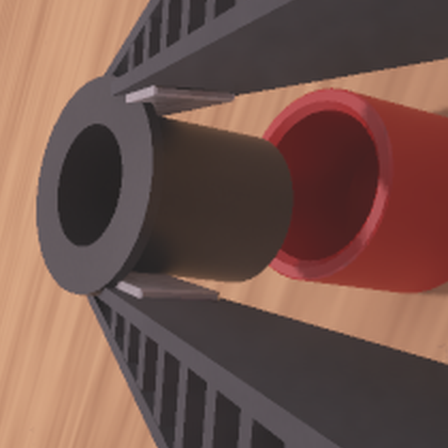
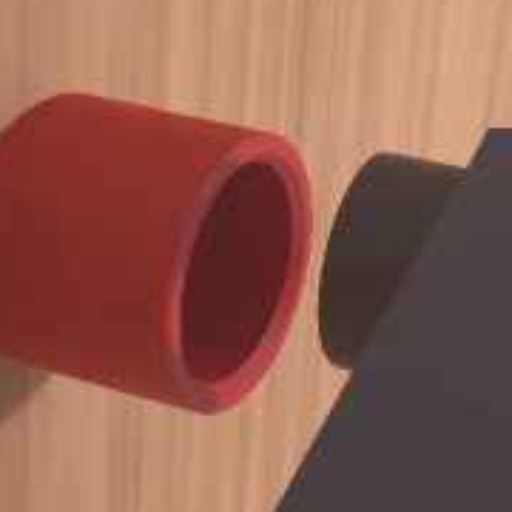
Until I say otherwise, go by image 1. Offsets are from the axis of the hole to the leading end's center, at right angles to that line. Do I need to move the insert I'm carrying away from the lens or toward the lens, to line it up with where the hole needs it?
I need to move it away from the lens.
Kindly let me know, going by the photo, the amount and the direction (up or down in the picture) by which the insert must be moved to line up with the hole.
Up, 7 mm
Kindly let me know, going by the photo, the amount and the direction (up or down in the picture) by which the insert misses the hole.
Down, 7 mm
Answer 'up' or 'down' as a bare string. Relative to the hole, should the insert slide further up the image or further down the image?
up
